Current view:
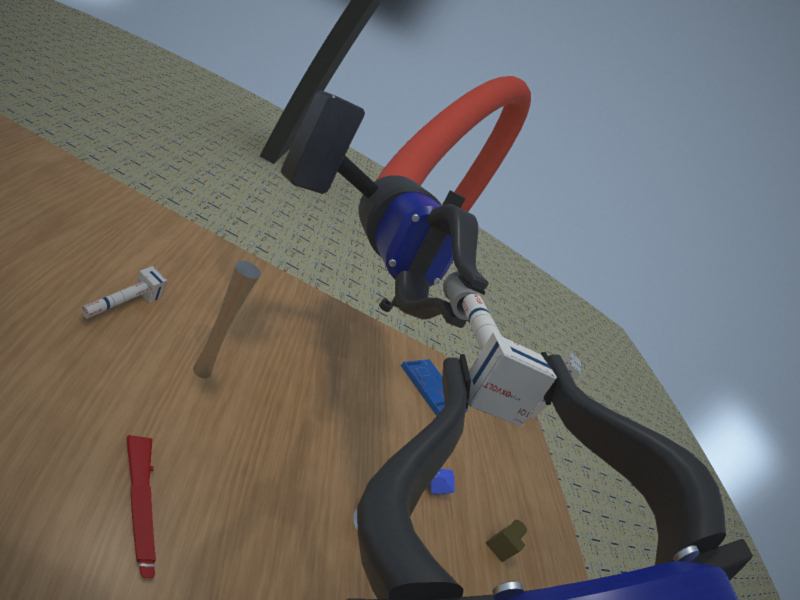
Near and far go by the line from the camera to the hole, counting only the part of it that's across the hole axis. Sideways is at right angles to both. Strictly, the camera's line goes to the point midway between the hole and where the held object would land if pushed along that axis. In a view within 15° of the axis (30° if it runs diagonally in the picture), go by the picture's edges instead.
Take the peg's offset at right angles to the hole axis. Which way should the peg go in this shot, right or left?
It should go left.
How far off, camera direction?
6.1 mm too close to the camera.
